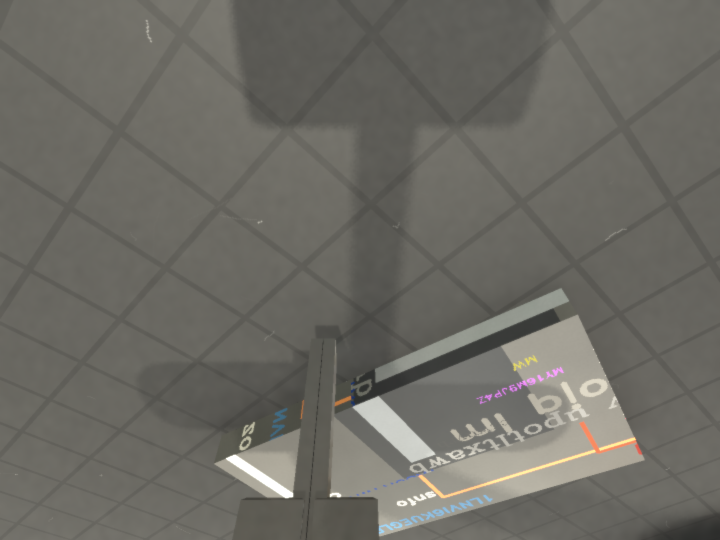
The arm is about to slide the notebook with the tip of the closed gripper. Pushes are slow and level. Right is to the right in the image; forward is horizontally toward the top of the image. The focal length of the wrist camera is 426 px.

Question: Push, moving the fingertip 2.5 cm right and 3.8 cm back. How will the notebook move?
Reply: It slides along with almost no turn.
